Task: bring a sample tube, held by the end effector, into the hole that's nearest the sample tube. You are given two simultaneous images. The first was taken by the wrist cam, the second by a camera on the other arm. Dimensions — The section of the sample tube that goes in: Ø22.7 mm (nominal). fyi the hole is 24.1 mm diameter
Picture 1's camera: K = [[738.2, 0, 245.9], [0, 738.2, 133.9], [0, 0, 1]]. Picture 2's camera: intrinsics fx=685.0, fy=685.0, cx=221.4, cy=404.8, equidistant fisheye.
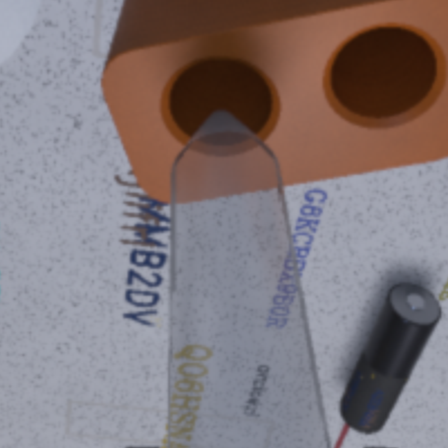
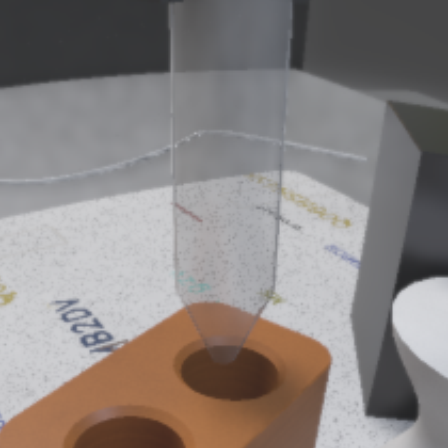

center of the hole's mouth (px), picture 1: [220, 108]
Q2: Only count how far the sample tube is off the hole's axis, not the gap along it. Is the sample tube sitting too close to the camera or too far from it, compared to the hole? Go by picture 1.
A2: Too far
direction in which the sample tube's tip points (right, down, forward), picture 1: [-0.08, -0.58, 0.81]
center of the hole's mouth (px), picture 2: [230, 365]
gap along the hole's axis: 1.4 mm
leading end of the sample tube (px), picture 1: [220, 120]
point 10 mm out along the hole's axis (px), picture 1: [219, 133]
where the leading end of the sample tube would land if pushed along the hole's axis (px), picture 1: [221, 117]
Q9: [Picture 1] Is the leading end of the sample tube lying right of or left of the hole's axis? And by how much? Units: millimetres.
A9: right, 0.2 mm
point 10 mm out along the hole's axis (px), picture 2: [233, 331]
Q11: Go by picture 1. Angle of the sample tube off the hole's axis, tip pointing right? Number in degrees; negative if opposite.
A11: -3.9
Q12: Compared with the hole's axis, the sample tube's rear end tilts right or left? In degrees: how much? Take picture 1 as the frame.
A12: right, 3.9°
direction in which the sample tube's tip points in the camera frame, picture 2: [-0.02, 0.76, 0.65]
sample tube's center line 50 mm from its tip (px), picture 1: [234, 282]
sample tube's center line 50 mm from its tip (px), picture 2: [227, 162]
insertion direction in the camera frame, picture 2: [-0.06, 0.79, 0.61]
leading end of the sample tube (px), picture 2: [223, 356]
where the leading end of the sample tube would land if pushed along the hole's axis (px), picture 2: [223, 361]
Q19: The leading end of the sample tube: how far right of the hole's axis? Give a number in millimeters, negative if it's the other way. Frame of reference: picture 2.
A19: -1.8
